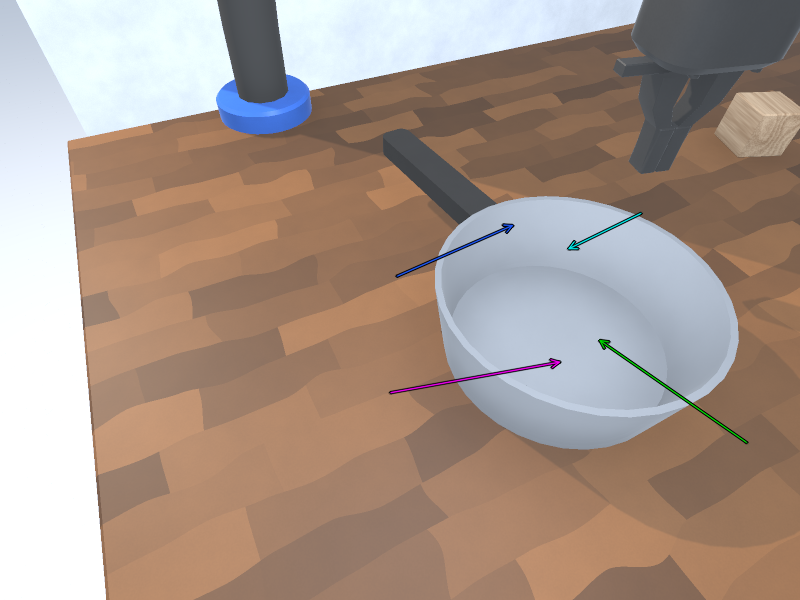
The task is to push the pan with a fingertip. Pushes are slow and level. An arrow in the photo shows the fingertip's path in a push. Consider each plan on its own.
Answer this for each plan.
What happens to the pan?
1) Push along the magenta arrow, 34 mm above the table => It slides, and turns counterclockwise by about 20° (seen from above).
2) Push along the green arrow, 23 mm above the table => It slides along with almost no turn.
